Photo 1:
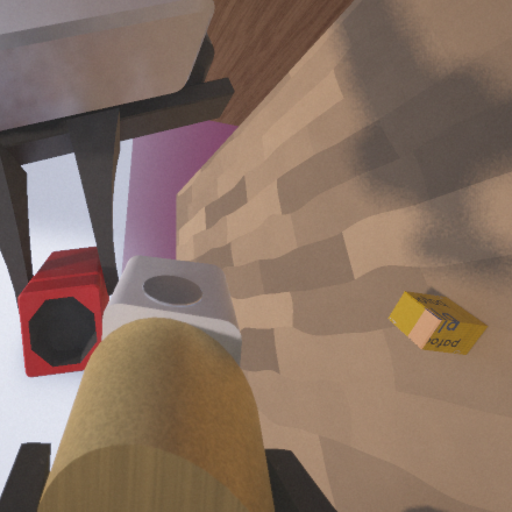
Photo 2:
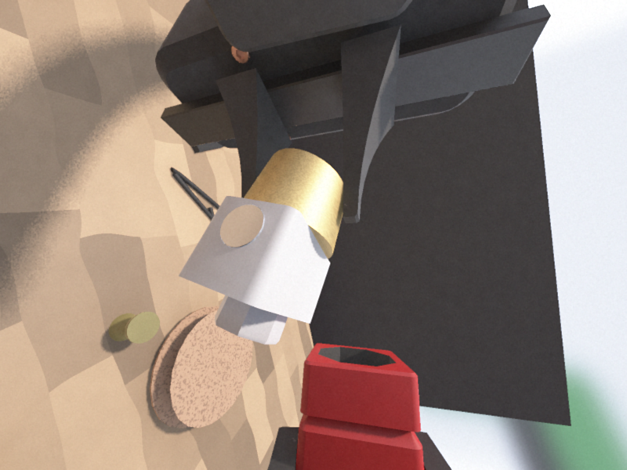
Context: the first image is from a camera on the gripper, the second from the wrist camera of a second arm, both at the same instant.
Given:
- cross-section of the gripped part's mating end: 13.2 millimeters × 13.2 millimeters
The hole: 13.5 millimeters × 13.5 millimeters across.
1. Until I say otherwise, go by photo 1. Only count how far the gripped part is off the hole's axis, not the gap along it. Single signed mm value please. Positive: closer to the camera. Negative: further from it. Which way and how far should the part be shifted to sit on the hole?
-1.8

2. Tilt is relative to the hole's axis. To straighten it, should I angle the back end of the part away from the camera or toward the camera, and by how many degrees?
Toward the camera, 7 degrees

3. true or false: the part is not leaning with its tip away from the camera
true

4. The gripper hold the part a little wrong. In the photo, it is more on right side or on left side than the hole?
Right side

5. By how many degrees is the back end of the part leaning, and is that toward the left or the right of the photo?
14°, toward the left.
